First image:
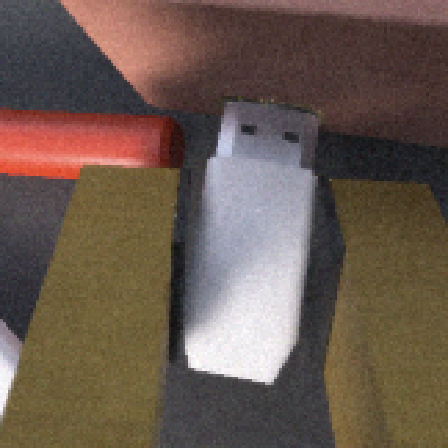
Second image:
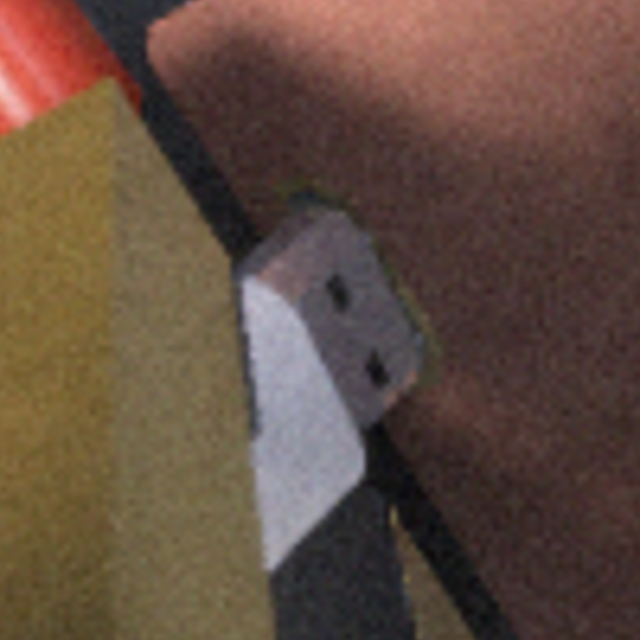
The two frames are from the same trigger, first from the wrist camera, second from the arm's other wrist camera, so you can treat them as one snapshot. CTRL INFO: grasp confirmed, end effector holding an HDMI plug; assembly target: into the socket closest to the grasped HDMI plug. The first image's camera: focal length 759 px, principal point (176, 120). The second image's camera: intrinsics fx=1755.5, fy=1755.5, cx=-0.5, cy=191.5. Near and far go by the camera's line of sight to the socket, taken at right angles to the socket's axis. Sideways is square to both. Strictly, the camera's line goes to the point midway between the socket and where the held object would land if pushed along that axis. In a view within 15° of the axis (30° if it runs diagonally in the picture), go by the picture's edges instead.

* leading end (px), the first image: (272, 110)
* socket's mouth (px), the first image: (268, 108)
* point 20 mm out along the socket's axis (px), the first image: (241, 238)
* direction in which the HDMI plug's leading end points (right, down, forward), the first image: [0.18, -0.94, 0.28]
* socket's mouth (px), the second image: (363, 281)
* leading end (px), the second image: (372, 292)
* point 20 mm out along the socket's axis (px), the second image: (158, 455)
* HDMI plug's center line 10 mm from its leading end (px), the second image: (277, 383)
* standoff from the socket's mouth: 0 mm
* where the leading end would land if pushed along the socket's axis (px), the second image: (376, 288)
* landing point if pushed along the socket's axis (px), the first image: (273, 107)
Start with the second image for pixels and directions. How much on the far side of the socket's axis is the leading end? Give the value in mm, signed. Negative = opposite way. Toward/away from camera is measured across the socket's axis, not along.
0
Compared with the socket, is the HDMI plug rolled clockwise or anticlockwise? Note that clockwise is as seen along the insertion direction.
clockwise
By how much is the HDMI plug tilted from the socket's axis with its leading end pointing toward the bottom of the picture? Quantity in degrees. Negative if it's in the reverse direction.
-2
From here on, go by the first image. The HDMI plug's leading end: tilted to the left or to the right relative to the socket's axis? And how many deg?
left, 3°
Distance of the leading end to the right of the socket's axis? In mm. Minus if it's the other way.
1
